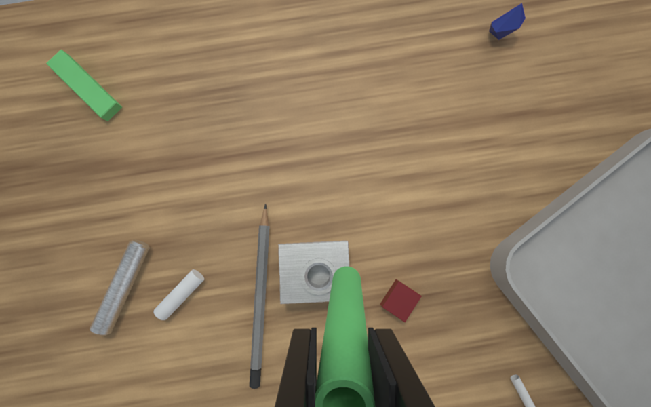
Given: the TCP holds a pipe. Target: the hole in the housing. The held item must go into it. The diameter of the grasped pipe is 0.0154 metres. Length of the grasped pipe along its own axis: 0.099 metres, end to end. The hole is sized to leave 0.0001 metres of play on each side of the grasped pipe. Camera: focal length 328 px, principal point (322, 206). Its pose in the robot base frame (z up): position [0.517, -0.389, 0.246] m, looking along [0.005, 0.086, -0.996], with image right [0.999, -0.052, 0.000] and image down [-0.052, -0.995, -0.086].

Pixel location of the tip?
(346, 279)
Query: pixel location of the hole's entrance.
(318, 276)
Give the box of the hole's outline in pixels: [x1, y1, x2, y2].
[307, 264, 330, 288]
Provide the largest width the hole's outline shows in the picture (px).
24 px
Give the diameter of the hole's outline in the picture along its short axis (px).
23 px
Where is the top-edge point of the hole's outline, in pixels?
(318, 264)
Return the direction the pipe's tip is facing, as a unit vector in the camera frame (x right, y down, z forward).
[0.08, -0.10, 0.99]
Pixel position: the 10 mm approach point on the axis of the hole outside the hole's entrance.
(318, 278)
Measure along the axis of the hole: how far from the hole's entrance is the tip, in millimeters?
Hard to tell from nearly end-on: probably 25 to 48 mm. A side view would help.
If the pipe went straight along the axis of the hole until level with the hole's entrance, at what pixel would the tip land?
(342, 271)
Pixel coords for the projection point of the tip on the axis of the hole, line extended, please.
(317, 286)
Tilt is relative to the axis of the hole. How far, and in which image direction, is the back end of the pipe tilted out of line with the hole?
4.6° to the left
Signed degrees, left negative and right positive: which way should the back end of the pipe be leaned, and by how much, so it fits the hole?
+4.6°
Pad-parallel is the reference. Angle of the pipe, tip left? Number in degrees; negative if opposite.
-4.6
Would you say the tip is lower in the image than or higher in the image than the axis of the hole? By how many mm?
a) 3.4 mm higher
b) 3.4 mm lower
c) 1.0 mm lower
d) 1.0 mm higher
a
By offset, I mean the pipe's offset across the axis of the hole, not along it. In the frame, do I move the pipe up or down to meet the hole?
down
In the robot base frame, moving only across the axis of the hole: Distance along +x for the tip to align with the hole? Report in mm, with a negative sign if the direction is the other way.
-15.9
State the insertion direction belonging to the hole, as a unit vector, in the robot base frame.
[0.00, 0.00, -1.00]
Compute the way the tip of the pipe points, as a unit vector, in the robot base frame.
[0.09, 0.18, -0.98]
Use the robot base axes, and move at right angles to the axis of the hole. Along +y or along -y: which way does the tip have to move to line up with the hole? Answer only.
-y
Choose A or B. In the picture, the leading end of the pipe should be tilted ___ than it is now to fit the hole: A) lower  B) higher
A
